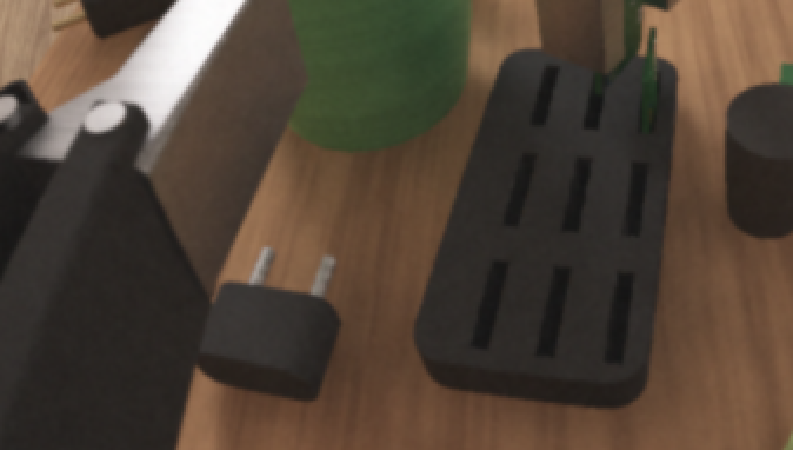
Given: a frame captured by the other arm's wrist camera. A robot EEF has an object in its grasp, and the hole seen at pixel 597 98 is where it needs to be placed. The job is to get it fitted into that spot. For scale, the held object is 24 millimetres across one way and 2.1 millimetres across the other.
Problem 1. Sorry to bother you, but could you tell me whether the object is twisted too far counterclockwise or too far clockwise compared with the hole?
Clockwise
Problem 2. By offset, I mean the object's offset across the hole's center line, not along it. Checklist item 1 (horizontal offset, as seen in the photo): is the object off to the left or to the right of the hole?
Right
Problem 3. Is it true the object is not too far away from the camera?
No
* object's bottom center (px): (618, 70)
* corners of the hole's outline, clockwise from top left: (595, 69), (609, 69), (598, 129), (583, 128)
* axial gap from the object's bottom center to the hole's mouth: 0.75 cm
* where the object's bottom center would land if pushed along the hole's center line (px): (619, 88)
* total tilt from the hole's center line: 3 deg
